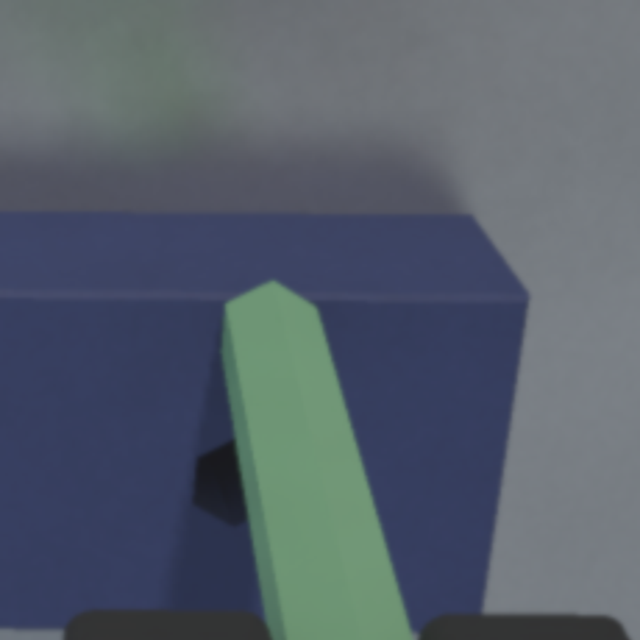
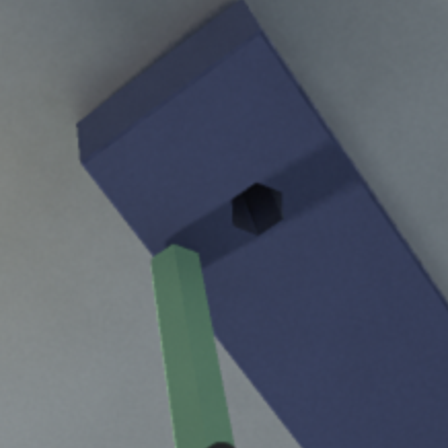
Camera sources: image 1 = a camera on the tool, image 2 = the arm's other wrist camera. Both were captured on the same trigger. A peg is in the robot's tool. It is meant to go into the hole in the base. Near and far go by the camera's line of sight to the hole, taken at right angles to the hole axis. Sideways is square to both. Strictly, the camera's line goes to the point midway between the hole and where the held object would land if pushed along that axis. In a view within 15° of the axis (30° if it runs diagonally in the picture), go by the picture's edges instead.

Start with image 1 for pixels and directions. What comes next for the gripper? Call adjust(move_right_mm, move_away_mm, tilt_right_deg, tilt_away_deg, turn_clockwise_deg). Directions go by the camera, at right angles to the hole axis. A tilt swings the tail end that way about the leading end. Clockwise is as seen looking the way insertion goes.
adjust(-6.2, 11.6, 4, 7, 0)
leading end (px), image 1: (268, 330)
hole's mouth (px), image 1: (238, 481)
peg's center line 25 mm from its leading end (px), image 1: (294, 444)
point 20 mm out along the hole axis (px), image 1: (285, 604)
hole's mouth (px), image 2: (257, 209)
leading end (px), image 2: (175, 267)
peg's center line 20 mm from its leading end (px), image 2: (188, 350)
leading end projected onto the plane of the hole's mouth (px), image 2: (173, 261)
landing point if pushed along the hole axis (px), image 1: (263, 319)
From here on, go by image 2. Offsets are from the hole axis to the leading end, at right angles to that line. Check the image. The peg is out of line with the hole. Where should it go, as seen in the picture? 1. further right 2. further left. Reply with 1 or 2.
1
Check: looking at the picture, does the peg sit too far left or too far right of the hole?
Too far left
